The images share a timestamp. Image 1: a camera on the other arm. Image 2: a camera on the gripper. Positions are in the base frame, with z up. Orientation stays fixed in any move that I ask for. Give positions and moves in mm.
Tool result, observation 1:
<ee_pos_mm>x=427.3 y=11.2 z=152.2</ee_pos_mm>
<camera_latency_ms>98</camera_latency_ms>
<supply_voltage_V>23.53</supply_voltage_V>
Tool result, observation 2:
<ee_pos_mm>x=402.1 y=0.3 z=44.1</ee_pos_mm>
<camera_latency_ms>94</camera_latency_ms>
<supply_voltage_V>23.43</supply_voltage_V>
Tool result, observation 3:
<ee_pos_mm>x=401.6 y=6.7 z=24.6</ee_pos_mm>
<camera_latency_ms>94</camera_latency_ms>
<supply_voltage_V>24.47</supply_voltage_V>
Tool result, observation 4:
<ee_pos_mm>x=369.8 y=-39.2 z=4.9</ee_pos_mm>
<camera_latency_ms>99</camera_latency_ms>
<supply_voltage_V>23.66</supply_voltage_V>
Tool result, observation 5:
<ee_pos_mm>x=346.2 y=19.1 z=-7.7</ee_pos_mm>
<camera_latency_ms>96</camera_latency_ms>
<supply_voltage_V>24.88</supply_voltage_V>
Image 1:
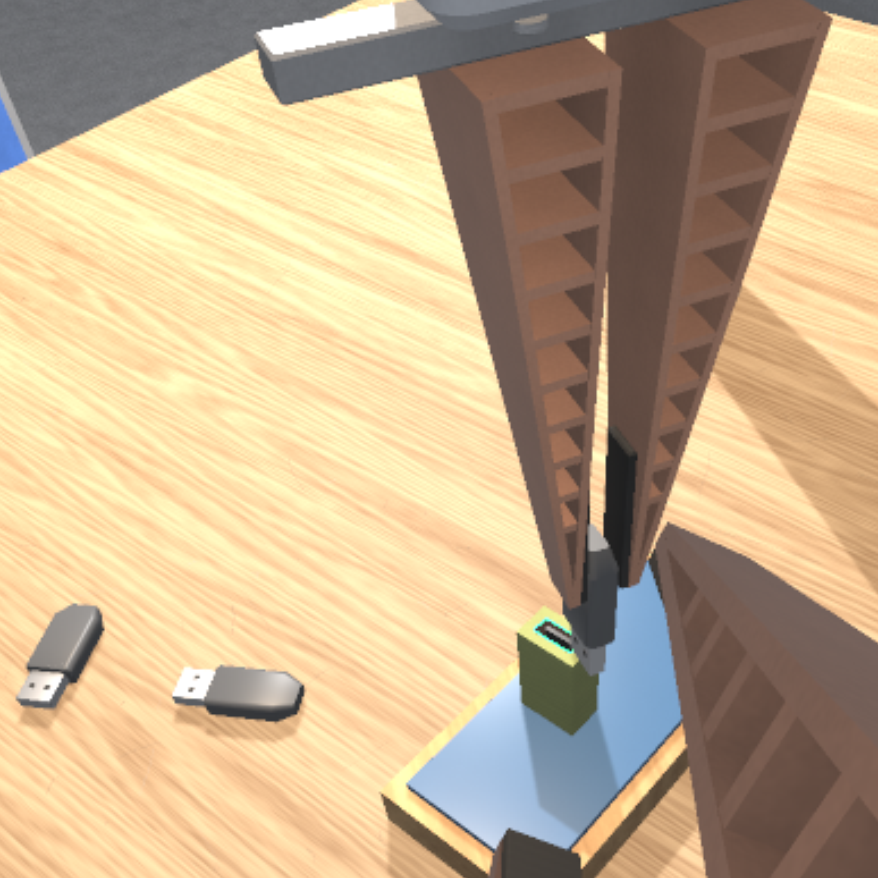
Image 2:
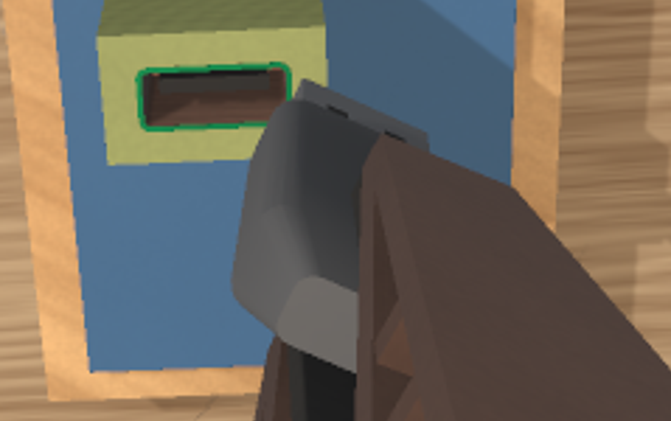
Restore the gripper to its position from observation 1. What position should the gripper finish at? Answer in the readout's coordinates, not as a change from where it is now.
x=427.3 y=11.2 z=152.2
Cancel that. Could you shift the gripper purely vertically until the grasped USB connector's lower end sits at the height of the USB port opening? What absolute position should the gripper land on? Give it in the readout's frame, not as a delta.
x=346.2 y=19.1 z=-9.4
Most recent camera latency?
96 ms
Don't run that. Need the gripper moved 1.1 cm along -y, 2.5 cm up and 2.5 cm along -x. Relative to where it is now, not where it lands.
x=-25.0 y=-11.0 z=25.0
